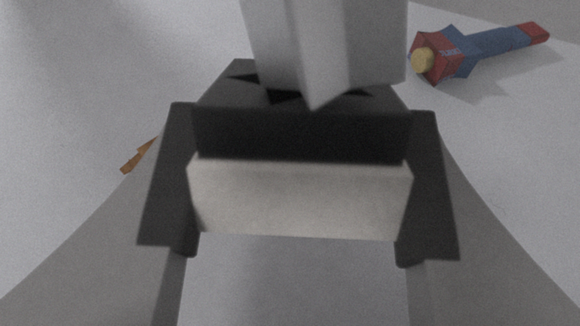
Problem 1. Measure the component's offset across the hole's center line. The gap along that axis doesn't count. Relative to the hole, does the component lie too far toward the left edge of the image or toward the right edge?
It lies too far toward the right edge.
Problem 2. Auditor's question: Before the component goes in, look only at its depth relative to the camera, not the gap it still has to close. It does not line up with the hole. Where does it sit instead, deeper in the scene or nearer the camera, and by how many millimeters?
Nearer the camera, 6.5 mm
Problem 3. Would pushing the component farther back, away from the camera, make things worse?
No
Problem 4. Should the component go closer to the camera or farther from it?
Farther
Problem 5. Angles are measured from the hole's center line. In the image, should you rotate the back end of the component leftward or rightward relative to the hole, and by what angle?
Rightward, 12°
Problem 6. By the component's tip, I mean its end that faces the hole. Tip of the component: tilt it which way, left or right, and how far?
12° to the left
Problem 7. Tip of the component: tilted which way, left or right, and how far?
12° to the right
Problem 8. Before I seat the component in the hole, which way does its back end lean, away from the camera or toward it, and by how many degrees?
Toward the camera, by 6 degrees.
